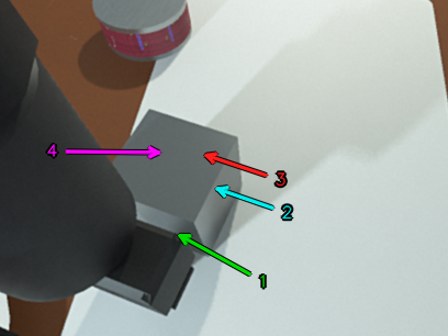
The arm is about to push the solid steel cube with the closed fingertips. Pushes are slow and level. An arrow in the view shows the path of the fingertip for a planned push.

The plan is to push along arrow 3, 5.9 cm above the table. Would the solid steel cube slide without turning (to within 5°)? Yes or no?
No
